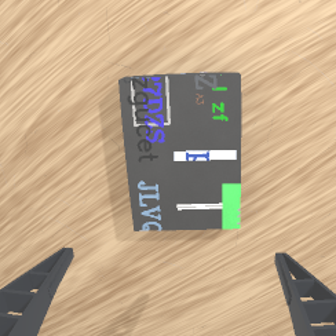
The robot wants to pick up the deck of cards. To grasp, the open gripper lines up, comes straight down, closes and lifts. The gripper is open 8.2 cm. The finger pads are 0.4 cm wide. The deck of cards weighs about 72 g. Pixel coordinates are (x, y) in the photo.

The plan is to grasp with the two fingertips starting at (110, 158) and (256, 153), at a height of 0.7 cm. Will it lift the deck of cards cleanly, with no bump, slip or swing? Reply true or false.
true
